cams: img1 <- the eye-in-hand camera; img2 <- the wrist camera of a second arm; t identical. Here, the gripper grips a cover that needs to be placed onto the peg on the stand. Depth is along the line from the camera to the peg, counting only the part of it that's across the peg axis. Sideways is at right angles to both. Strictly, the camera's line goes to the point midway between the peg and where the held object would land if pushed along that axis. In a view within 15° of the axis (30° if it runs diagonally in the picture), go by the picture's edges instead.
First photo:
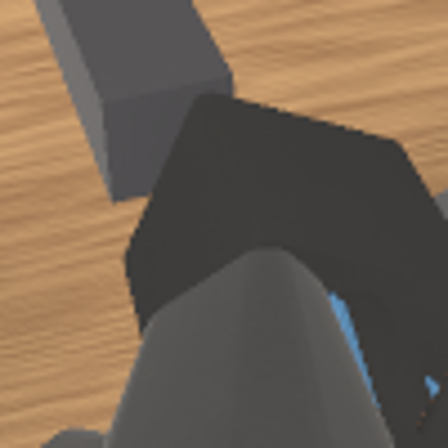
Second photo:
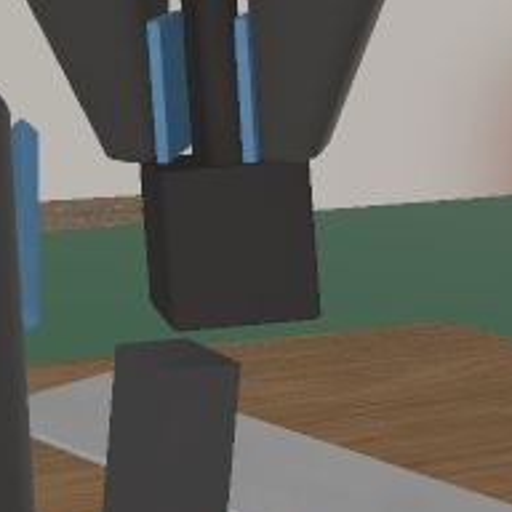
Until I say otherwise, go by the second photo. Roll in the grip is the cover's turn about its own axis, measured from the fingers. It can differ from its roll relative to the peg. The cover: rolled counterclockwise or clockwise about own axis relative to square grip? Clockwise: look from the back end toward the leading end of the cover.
Counterclockwise

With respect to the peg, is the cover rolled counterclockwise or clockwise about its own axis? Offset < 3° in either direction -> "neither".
Clockwise

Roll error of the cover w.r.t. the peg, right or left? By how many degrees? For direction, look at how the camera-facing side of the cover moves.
26.4° left

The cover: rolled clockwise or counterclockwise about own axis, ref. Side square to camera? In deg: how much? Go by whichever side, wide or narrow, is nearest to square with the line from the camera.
11.8° counterclockwise

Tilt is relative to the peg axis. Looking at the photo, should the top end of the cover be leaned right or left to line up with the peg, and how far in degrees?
Right, 9.2°

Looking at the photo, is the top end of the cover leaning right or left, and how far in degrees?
Left, 9.2°
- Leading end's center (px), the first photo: [259, 204]
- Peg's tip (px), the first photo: [171, 140]
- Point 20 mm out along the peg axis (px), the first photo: [254, 318]
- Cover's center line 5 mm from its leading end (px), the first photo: [275, 242]
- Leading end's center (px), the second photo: [231, 310]
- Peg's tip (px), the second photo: [177, 353]
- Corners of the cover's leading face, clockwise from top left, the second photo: [148, 302], [284, 290], [324, 319], [173, 333]
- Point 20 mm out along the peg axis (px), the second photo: [191, 197]
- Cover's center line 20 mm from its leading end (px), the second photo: [219, 152]
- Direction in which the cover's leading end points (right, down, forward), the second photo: [0.08, 1.00, 0.03]
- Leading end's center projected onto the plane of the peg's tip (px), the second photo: [227, 357]
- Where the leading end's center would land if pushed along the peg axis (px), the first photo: [234, 156]
